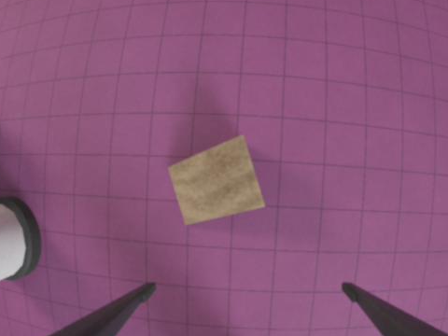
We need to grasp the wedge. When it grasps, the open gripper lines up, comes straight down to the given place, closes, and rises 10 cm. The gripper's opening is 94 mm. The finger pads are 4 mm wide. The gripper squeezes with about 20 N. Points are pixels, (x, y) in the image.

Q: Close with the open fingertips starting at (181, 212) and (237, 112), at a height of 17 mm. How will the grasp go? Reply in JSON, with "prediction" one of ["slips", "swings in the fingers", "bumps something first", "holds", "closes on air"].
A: {"prediction": "slips"}
